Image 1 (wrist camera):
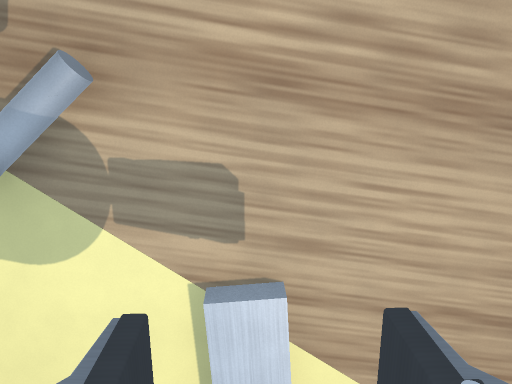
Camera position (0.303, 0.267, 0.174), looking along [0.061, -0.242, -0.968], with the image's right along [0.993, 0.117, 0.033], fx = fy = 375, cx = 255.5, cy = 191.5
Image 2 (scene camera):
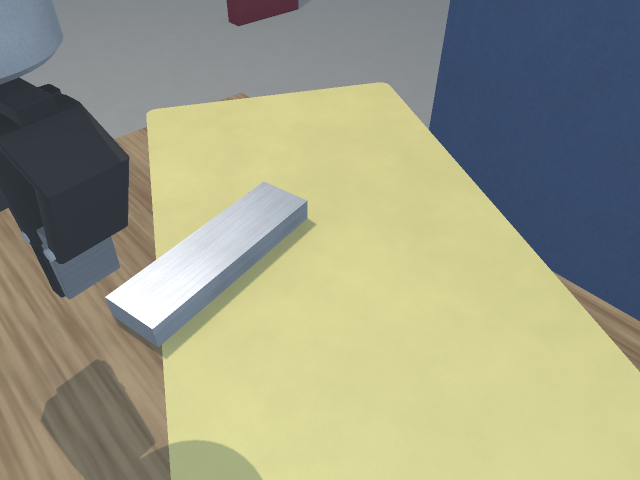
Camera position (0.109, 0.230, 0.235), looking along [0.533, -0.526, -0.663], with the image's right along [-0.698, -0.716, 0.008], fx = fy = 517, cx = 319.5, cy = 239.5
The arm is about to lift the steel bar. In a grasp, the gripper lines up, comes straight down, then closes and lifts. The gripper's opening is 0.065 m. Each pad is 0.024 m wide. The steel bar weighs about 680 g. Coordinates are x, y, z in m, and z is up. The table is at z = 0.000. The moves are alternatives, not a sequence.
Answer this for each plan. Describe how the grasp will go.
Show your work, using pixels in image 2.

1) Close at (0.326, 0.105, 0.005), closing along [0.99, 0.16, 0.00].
Open fingertips: (186, 236) and (258, 278)
Their height above the table: 0.005 m
Way in: clear.
The fingers overlap it by 0.011 m from their tips.
Width at the pads: 0.039 m
Once gripped, the pads press on it head-on.
Weight: about 680 g
Center of mass: (218, 252), 0.001 m horizontally from the middle of where it's gripped
The pads can hold that.
Answer: It's held firmly, and lifts cleanly.

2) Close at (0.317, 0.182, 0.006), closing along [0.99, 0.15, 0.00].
Open fingertips: (82, 301) and (155, 357)
Their height above the table: 0.006 m
Way in: clear.
The fingers overlap it by 0.010 m from their tips.
Width at the pads: 0.039 m
Once gripped, the pads press on it head-on.
Weight: about 680 g
Center of mass: (218, 252), 0.069 m horizontally from the middle of where it's gripped
That's more twist than the pads can resist.
Answer: It swings in the fingers, since they grip too far from its center of mass.

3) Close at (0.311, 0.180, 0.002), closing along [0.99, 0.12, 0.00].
Open fingertips: (94, 308) and (165, 368)
Their height above the table: 0.002 m
Way in: clear.
The fingers overlap it by 0.014 m from their tips.
Width at the pads: 0.039 m
Once gripped, the pads press on it head-on.
Weight: about 680 g
Center of mass: (218, 252), 0.068 m horizontally from the middle of where it's gripped
That's more twist than the pads can resist.
Answer: It swings in the fingers, since they grip too far from its center of mass.

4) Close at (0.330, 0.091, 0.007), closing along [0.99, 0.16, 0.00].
Open fingertips: (200, 222) and (272, 261)
Their height above the table: 0.007 m
Way in: clear.
The fingers overlap it by 0.009 m from their tips.
Width at the pads: 0.039 m
Once gripped, the pads press on it head-on.
Weight: about 680 g
Center of mass: (218, 252), 0.015 m horizontally from the middle of where it's gripped
The pads can hold that.
Answer: It's held firmly, and lifts cleanly.

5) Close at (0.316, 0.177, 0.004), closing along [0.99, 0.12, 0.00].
Open fingertips: (94, 299) and (165, 356)
Their height above the table: 0.004 m
Way in: clear.
The fingers overlap it by 0.012 m from their tips.
Width at the pads: 0.039 m
Once gripped, the pads press on it head-on.
Weight: about 680 g
Center of mass: (218, 252), 0.067 m horizontally from the middle of where it's gripped
That's more twist than the pads can resist.
Answer: It swings in the fingers, since they grip too far from its center of mass.

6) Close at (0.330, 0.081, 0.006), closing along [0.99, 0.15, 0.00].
Open fingertips: (212, 217) and (283, 255)
Their height above the table: 0.006 m
Way in: clear.
The fingers overlap it by 0.010 m from their tips.
Width at the pads: 0.039 m
Once gripped, the pads press on it head-on.
Weight: about 680 g
Center of mass: (218, 252), 0.025 m horizontally from the middle of where it's gripped
The pads can hold that.
Answer: It's held firmly, and lifts cleanly.

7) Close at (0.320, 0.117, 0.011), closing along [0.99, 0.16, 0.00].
Open fingertips: (174, 242) and (248, 286)
Their height above the table: 0.011 m
Way in: clear.
The fingers overlap it by 0.005 m from their tips.
Width at the pads: 0.039 m
Once gripped, the pads press on it head-on.
Weight: about 680 g
Center of mass: (218, 252), 0.012 m horizontally from the middle of where it's gripped
The pads can hold that.
Answer: It's held firmly, and lifts cleanly.

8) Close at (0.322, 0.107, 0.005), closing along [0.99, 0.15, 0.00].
Open fingertips: (187, 239) and (260, 282)
Their height above the table: 0.005 m
Way in: clear.
The fingers overlap it by 0.011 m from their tips.
Width at the pads: 0.039 m
Once gripped, the pads press on it head-on.
Weight: about 680 g
Center of mass: (218, 252), 0.001 m horizontally from the middle of where it's gripped
The pads can hold that.
Answer: It's held firmly, and lifts cleanly.
